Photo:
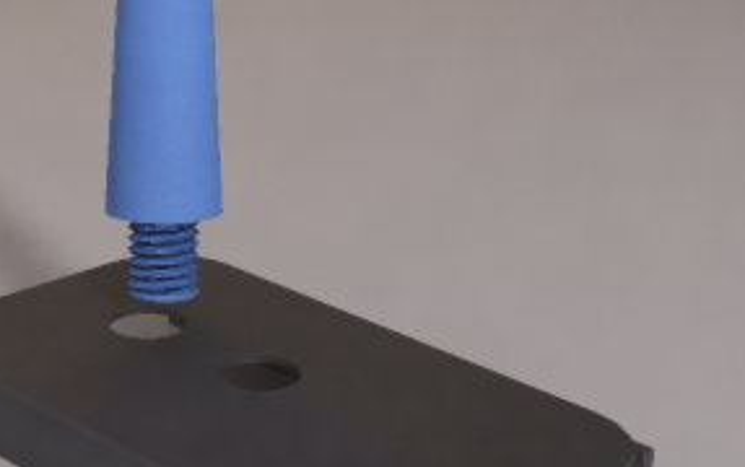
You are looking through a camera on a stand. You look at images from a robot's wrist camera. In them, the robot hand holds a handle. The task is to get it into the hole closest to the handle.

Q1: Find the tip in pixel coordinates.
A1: (163, 293)
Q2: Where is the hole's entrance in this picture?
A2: (147, 322)
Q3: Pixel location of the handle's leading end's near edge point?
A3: (163, 302)
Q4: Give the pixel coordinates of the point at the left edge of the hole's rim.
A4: (108, 322)
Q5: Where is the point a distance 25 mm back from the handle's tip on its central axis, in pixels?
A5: (163, 181)
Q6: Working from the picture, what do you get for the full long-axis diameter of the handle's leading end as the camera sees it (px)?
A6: 66
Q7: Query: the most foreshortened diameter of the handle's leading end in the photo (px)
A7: 16
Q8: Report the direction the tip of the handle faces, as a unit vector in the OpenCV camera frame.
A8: [0.00, 1.00, 0.07]
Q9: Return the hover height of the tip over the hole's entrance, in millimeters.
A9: 4.4
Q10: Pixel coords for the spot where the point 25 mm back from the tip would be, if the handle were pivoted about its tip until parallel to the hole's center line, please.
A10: (163, 185)
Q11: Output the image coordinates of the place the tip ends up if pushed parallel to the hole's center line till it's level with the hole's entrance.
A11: (163, 312)
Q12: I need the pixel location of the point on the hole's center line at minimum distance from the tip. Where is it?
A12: (147, 303)
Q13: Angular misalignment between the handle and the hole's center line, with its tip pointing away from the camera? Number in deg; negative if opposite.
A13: -8
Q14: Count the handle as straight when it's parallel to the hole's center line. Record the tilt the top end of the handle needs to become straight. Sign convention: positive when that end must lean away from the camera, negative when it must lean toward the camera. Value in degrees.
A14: -8°
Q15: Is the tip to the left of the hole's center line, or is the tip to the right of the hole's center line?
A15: right
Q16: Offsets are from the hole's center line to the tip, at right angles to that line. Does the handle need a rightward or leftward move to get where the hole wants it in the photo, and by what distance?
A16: Leftward, 3.4 mm
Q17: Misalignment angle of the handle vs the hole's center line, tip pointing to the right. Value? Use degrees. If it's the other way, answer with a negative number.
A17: 0
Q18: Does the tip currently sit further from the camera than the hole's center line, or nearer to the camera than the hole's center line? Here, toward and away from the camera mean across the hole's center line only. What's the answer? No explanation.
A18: further
